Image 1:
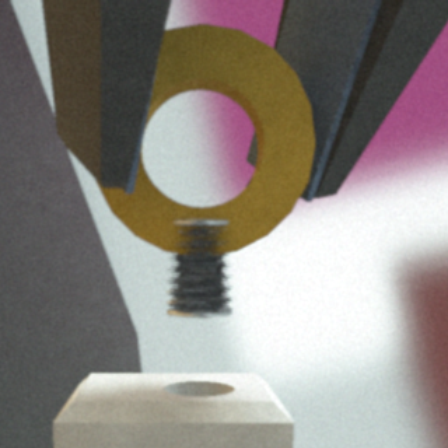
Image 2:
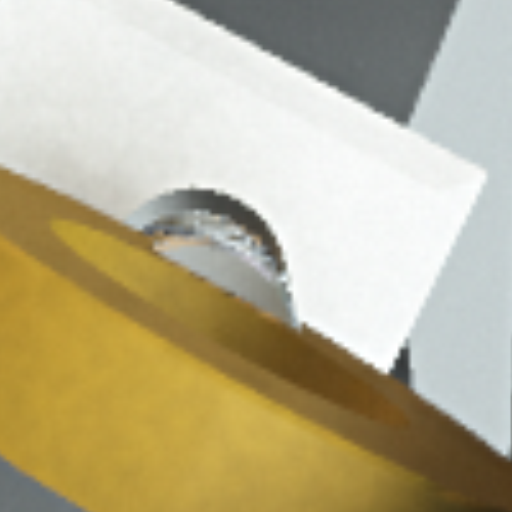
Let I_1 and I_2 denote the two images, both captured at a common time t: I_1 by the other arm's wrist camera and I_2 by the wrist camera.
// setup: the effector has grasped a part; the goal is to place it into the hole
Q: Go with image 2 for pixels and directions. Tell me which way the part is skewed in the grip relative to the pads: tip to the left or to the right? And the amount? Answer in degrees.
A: 0.0°
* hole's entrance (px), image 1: (199,388)
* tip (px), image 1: (199,314)
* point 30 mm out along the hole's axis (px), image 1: (200,177)
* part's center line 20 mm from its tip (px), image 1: (200,171)
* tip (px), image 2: (194,311)
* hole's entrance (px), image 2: (194,285)
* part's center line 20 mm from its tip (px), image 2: (193,375)
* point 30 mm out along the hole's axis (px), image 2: (193,371)
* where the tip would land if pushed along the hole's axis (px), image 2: (194,285)
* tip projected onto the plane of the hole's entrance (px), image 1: (199,388)
